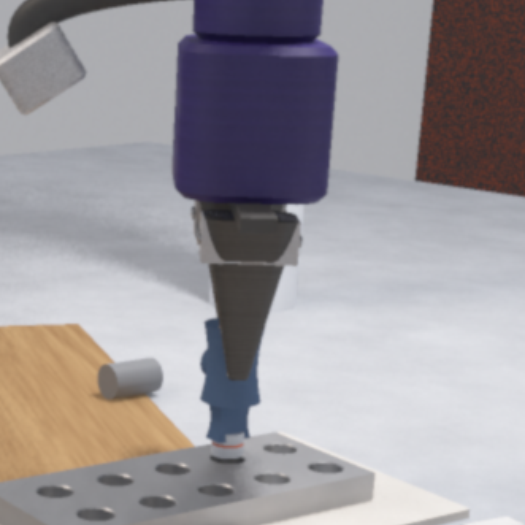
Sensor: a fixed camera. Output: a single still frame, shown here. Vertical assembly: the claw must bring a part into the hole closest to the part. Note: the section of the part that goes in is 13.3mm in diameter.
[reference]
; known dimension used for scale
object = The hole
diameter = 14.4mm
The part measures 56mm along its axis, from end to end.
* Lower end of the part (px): (226, 454)
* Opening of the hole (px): (227, 458)
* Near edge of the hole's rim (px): (227, 463)
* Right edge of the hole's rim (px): (244, 459)
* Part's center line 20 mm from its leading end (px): (229, 408)
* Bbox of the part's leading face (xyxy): [211, 449, 242, 458]
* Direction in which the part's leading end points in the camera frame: [-0.02, 0.94, 0.34]
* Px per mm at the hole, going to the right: 2.4
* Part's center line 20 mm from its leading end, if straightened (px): (229, 408)
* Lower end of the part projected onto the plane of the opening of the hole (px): (226, 458)
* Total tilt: 0°
